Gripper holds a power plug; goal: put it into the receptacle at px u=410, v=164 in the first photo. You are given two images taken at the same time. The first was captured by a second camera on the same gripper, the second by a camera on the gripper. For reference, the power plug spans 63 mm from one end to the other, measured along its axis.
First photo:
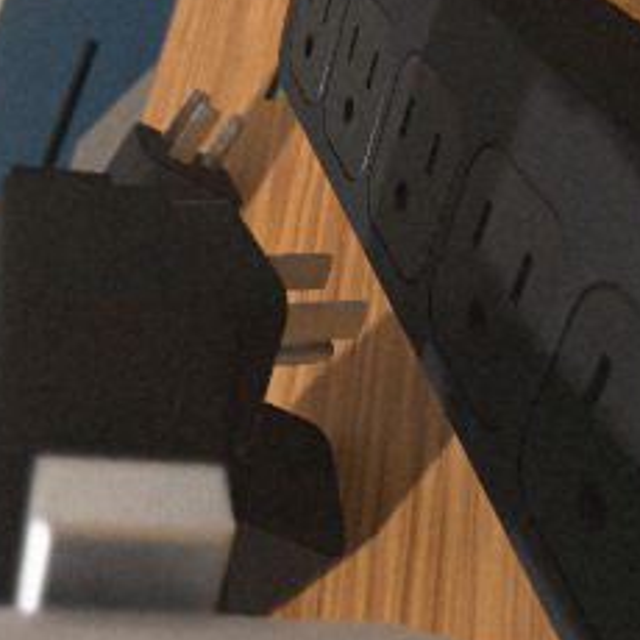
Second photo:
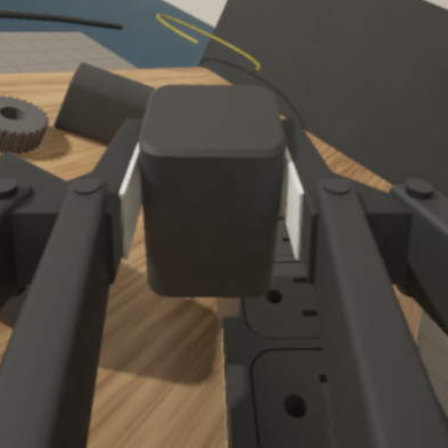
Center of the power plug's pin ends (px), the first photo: (337,320)
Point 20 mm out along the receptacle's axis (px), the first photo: (288,152)
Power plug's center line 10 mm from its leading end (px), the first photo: (281,322)
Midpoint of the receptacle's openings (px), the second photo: (292,296)
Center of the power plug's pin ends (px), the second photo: (209,293)
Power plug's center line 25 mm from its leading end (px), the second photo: (210,230)
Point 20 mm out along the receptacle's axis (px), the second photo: (294,240)
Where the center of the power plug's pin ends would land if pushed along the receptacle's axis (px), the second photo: (209,314)
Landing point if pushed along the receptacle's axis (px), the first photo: (381,323)
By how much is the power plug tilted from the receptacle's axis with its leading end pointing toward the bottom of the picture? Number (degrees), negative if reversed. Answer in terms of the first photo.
-5.2
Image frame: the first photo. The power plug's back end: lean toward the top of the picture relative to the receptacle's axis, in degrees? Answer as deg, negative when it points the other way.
-5.2
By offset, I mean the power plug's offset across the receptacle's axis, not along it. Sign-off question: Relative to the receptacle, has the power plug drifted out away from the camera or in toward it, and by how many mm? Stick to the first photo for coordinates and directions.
Out away from the camera, 8 mm
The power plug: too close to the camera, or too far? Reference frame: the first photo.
Too far
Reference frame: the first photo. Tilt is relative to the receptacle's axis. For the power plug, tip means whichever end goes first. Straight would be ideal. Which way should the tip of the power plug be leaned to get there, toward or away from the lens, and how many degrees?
Toward the lens, 9.8°
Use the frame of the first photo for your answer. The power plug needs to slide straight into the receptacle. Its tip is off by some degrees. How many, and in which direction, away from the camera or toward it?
9.8 degrees, away from the camera.
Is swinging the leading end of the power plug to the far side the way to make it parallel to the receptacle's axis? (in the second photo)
No
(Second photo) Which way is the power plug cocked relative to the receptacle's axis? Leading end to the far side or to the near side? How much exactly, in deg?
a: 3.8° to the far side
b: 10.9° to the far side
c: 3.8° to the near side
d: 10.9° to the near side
b
